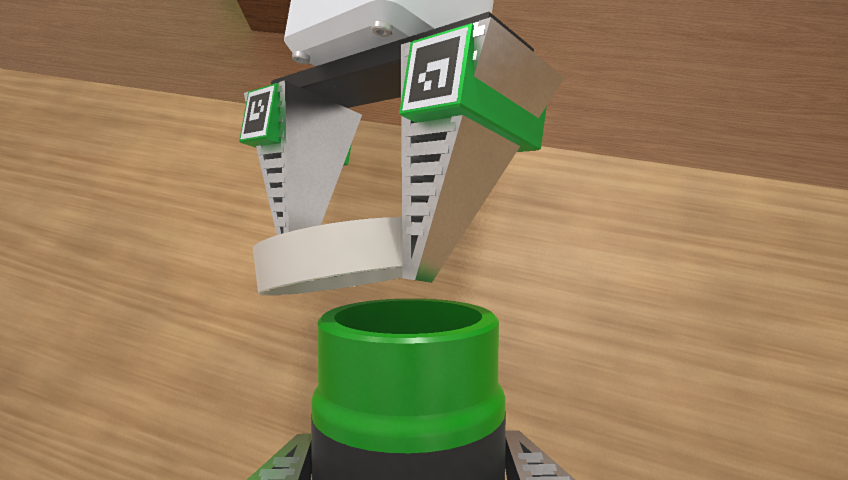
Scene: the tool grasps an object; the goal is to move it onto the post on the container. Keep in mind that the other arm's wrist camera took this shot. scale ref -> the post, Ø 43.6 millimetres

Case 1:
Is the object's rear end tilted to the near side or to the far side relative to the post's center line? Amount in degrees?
12.7° to the far side

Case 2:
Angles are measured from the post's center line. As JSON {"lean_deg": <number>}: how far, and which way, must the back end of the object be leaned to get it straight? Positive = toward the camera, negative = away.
{"lean_deg": 12.7}

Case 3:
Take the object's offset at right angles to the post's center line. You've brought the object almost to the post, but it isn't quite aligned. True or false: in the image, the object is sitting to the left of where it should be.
True

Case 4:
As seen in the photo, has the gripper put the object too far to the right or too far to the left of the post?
It has put it too far to the left.

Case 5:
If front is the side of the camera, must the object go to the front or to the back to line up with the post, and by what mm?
To the front, 13.8 mm.

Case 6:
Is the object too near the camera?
No
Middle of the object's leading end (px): (351, 281)
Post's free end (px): (408, 314)
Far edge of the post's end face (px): (404, 298)
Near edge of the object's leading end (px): (342, 274)
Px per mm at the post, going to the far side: 0.9
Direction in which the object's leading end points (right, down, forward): [0.16, 0.98, -0.13]
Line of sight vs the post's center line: 77.2°
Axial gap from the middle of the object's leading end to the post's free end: 6.3 mm
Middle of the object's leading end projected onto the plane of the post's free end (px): (352, 304)
